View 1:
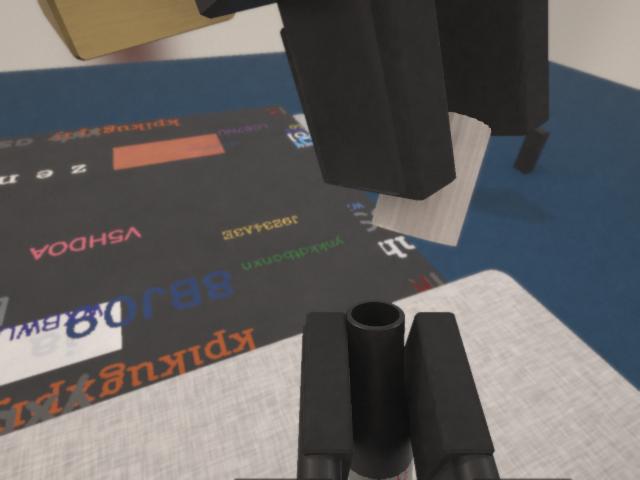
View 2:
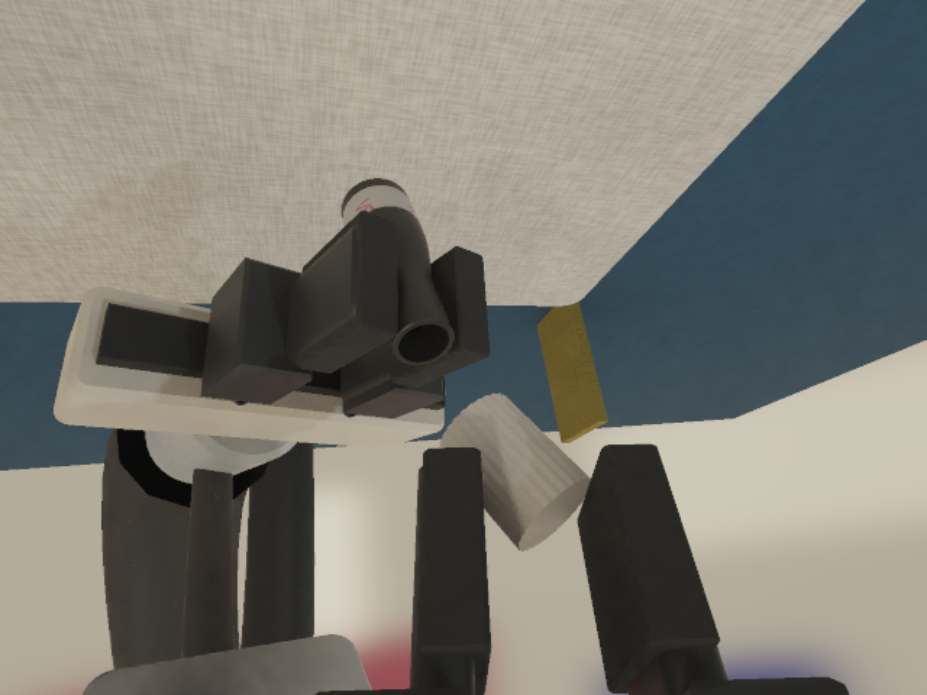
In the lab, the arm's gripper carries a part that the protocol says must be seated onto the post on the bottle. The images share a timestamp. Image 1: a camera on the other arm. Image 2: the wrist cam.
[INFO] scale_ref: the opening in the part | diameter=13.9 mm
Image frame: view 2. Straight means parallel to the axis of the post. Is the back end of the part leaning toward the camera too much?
No

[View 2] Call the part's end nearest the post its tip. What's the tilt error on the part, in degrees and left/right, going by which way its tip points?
20° left

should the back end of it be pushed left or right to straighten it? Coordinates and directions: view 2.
left

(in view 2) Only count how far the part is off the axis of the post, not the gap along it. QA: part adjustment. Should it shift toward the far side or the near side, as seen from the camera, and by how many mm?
Near side, 6.9 mm

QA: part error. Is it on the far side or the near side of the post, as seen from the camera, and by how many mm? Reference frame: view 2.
Far side, 6.9 mm

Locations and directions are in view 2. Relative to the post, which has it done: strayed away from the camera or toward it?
away

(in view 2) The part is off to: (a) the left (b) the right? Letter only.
b

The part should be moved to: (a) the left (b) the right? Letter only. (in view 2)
a

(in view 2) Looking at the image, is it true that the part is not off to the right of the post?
No
